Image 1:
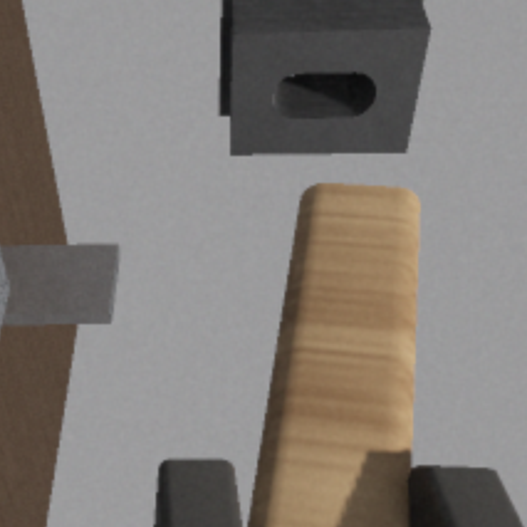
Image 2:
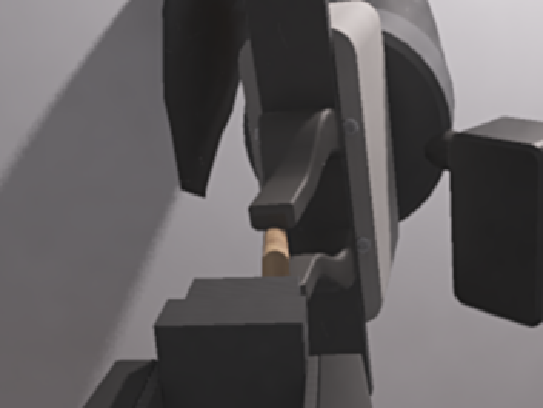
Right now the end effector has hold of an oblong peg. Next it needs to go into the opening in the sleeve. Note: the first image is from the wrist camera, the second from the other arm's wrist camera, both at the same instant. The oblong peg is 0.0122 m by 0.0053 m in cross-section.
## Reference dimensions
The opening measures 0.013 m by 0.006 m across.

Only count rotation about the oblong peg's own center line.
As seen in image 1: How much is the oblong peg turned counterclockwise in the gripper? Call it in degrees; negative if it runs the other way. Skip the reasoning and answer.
7
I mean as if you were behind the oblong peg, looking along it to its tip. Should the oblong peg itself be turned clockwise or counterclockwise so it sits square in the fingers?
clockwise
